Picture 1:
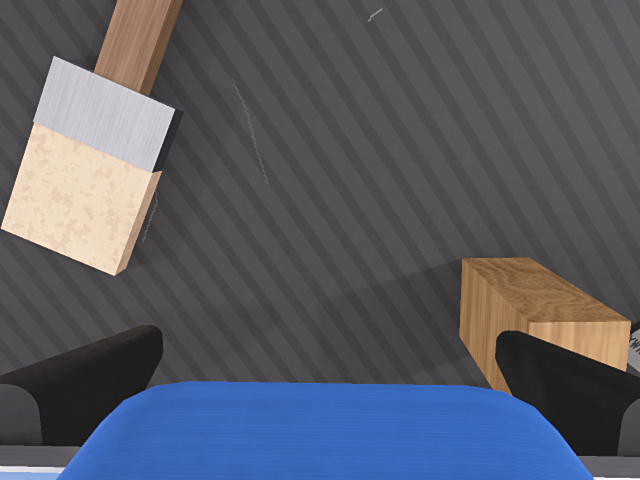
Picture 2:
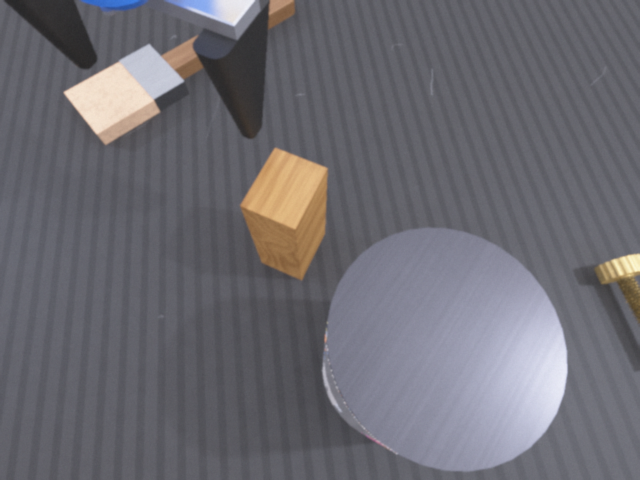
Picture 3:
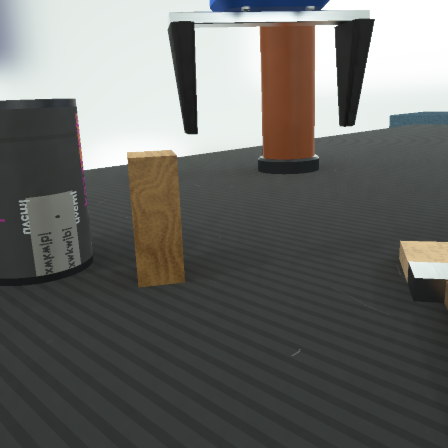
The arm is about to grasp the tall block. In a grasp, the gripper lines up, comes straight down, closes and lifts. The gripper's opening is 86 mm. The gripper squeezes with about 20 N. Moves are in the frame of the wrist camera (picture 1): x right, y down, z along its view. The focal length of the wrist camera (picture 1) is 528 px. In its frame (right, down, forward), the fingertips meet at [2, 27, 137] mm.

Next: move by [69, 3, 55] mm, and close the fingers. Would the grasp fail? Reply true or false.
false

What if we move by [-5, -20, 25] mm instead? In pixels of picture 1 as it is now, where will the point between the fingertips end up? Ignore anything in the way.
[309, 264]
